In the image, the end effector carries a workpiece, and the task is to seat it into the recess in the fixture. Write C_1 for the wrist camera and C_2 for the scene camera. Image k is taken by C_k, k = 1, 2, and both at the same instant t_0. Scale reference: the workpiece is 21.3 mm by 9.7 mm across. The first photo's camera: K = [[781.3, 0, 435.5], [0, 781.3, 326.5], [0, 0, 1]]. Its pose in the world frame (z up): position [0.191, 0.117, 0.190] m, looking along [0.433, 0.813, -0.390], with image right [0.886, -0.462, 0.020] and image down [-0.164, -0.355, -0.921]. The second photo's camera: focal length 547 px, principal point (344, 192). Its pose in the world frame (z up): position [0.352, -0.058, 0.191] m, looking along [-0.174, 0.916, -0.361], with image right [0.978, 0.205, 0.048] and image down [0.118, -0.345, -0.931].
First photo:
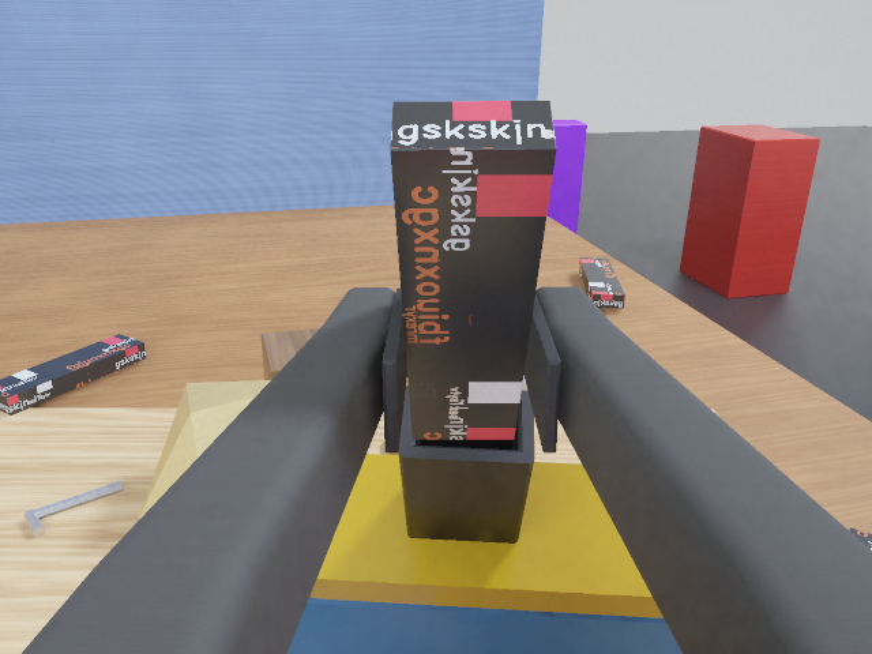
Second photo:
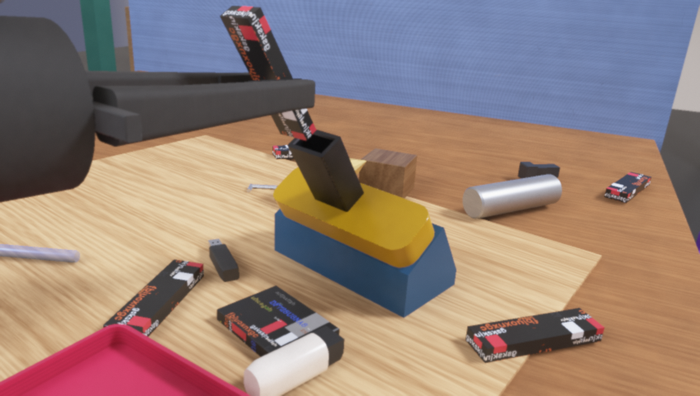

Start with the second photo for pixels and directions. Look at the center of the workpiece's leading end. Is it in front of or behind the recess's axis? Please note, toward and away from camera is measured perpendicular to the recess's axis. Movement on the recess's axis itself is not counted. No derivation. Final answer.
in front

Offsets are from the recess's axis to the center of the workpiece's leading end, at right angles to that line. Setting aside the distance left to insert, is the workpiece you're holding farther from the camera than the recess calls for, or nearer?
Nearer

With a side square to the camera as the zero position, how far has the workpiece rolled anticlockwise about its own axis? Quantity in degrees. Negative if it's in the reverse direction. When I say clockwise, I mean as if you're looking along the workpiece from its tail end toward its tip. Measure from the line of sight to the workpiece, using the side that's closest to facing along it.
+35

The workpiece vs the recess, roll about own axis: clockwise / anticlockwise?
anticlockwise

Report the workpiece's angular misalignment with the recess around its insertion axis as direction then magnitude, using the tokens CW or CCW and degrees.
CCW 3
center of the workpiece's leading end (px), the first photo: (462, 419)
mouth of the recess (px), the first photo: (467, 422)
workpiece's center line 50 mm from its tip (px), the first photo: (467, 267)
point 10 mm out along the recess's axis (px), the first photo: (468, 400)
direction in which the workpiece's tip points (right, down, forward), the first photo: [0.01, 0.59, 0.81]
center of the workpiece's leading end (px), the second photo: (298, 132)
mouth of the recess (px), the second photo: (313, 141)
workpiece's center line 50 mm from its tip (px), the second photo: (263, 60)
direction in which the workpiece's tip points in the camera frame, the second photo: [0.31, 0.68, 0.67]
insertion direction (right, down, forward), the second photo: [0.31, 0.68, 0.67]
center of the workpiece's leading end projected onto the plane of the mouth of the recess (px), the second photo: (305, 147)
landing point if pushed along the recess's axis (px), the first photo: (461, 447)

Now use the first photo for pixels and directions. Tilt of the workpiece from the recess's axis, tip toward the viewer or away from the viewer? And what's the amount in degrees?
0 degrees
